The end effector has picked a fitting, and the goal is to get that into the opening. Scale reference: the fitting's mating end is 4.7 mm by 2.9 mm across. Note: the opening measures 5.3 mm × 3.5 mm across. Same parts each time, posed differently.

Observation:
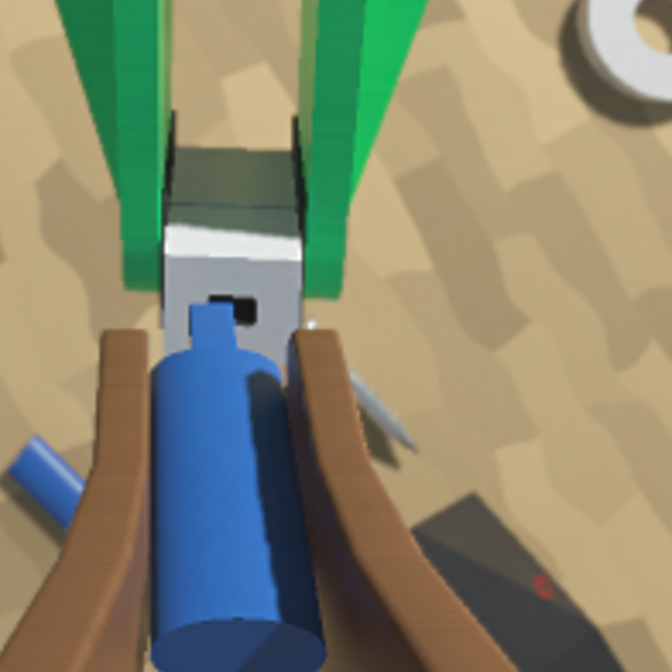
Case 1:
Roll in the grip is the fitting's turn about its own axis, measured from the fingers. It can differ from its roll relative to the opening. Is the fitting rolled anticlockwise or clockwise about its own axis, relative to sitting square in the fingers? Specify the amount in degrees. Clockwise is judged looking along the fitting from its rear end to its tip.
0 deg

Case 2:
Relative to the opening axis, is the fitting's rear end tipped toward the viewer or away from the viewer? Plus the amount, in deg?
away, 2 deg

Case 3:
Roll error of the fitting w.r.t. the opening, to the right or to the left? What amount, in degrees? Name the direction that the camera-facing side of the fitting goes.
0 deg

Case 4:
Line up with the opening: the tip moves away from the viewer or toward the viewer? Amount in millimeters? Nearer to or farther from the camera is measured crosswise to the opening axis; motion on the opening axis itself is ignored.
away, 2.7 mm

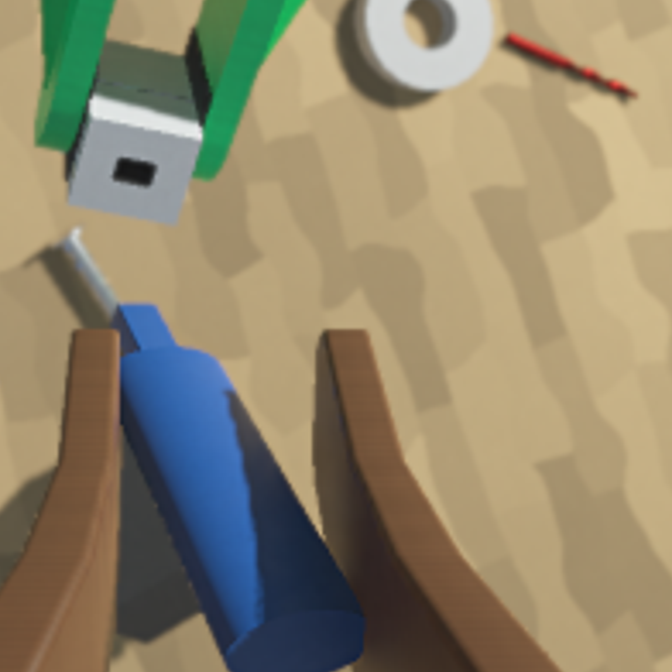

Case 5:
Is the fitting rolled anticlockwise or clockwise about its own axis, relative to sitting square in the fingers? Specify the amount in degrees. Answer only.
clockwise, 17 deg

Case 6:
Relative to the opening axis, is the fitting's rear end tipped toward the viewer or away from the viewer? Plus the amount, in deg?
away, 3 deg

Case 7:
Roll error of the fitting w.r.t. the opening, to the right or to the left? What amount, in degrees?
right, 2 deg

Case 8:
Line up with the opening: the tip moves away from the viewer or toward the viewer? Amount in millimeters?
away, 1.9 mm

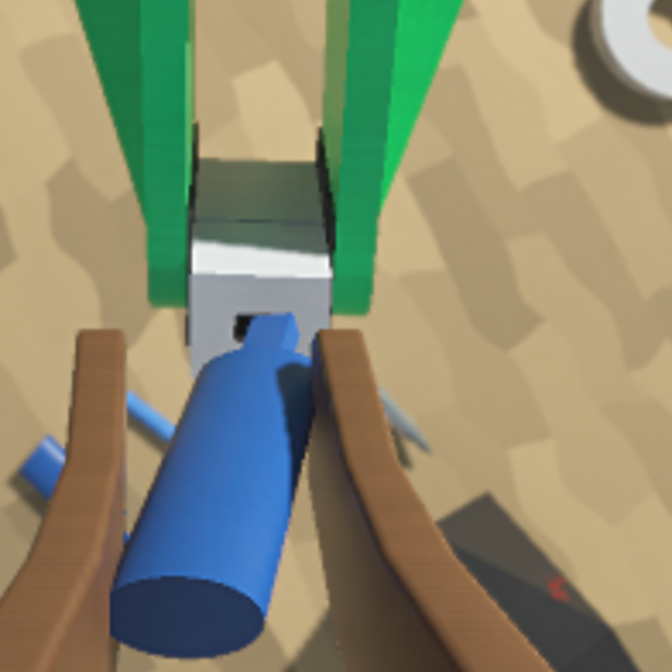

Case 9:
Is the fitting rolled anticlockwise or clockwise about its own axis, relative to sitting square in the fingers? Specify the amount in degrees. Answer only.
anticlockwise, 17 deg

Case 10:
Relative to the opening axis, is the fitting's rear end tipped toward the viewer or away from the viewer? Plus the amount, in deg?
toward, 4 deg

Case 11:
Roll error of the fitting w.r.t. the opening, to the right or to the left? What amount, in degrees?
left, 17 deg

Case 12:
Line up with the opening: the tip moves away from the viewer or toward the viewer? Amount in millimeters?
away, 2.5 mm

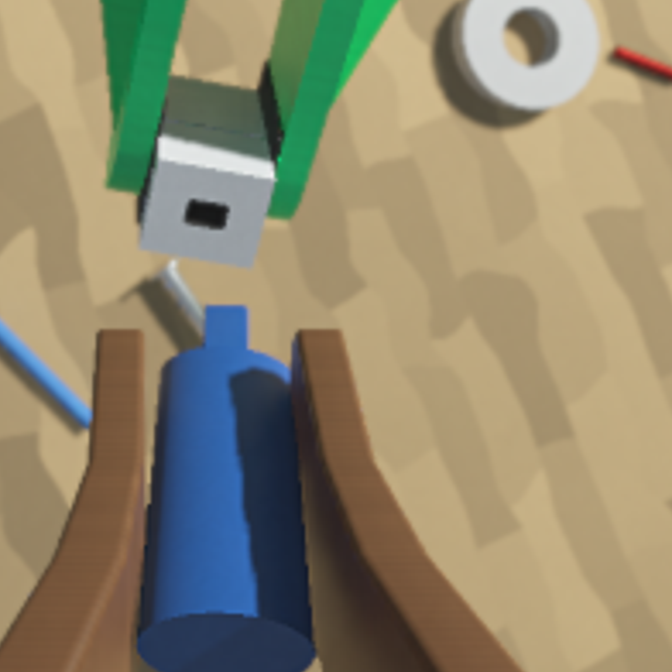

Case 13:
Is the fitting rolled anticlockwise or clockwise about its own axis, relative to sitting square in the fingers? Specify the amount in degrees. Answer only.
0 deg

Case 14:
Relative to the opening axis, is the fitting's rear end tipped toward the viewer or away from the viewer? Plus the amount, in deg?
toward, 1 deg

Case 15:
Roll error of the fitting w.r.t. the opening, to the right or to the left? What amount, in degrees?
left, 11 deg

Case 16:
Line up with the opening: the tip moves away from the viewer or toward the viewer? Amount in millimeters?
away, 3.2 mm

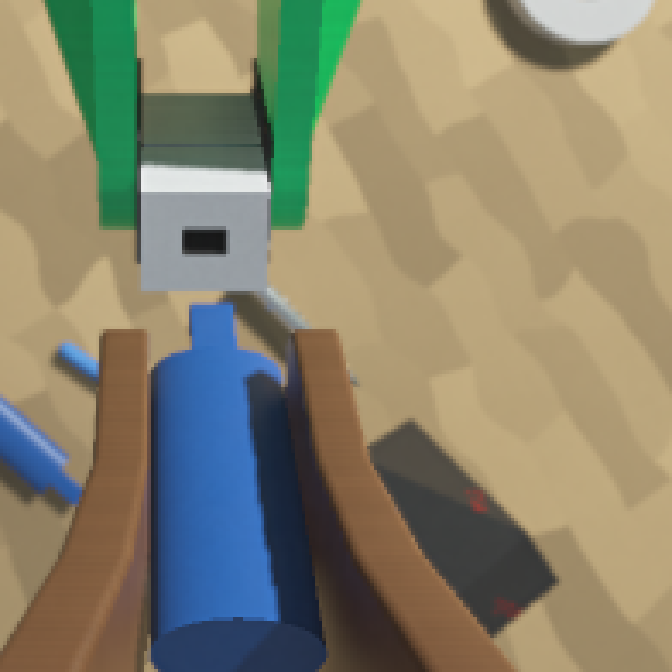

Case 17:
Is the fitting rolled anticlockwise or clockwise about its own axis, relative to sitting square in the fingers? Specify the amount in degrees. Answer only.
0 deg

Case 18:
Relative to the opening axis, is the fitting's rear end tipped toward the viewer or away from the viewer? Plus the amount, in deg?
0 deg

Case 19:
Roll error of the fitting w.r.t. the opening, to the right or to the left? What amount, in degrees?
0 deg

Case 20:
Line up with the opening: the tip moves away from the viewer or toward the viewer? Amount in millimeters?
0.0 mm
